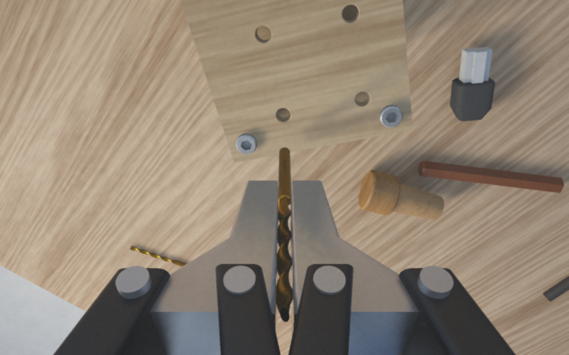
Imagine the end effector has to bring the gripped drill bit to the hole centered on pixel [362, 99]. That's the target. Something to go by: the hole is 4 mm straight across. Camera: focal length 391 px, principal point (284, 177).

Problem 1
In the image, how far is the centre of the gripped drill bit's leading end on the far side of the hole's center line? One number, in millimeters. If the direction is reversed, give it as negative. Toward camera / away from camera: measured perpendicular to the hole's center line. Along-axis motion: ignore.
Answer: +12

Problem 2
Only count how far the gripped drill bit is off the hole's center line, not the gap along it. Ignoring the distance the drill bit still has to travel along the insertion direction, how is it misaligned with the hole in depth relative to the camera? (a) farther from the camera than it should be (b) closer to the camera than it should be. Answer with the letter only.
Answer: a

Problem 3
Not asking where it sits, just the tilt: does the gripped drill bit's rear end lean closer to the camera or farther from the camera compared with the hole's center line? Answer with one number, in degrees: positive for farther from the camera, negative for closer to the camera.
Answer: -1

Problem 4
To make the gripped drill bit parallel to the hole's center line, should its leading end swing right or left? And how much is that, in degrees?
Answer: Right, 3 degrees
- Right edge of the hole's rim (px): (370, 98)
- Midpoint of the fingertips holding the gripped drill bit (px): (284, 211)
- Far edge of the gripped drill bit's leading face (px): (285, 156)
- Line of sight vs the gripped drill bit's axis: 25 degrees
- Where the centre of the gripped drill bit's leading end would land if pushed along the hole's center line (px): (285, 146)
